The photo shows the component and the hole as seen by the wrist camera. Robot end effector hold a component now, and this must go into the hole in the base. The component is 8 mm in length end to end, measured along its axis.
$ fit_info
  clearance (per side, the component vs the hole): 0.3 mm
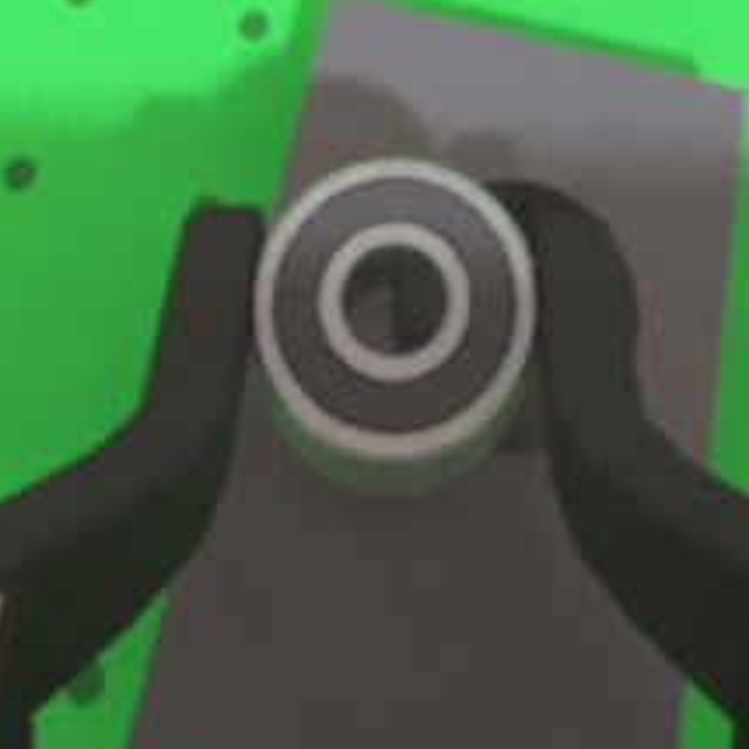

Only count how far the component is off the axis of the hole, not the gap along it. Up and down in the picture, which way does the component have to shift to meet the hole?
Up
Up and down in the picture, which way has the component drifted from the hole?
Down
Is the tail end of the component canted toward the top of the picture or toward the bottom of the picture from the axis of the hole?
Up
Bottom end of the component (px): (394,338)
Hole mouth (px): (515,311)
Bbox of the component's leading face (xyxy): [257, 202, 529, 493]
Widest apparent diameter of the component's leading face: 292 px
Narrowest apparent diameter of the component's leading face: 271 px
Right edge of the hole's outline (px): (639,312)
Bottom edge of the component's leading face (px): (391,494)
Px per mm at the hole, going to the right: 13.5
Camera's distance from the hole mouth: 12.4 cm
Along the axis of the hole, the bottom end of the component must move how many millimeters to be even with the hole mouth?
Hard to tell when looking along the axis: about 8 to 21 mm. A look from the side would help.
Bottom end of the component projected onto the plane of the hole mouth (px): (390,366)
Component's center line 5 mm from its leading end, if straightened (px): (395,326)
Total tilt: 9 degrees
